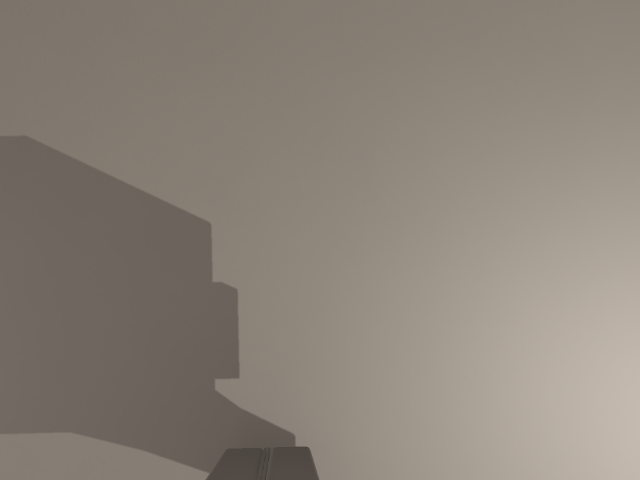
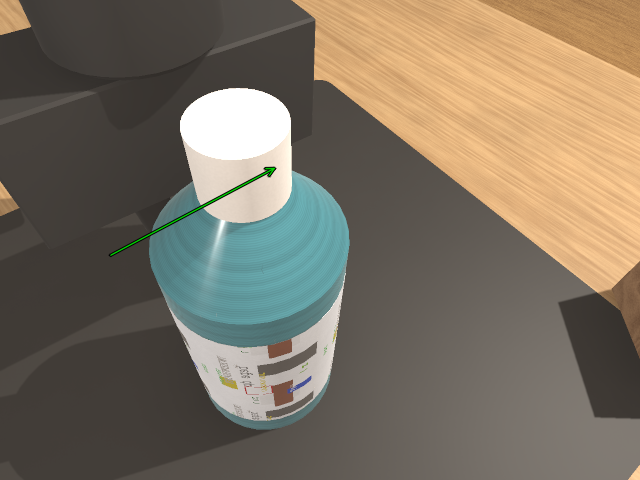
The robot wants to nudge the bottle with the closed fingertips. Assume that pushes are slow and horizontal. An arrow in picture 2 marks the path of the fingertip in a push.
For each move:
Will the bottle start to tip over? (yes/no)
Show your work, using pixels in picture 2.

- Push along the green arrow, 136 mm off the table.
Center of mass: (259, 303)
Path: (110, 255) to (274, 168)
The push is 136 mm up, and the edge of the base is 33 mm past the center of mass.
Tipping takes table friction over about 0.2, and most tables have more.
Answer: yes
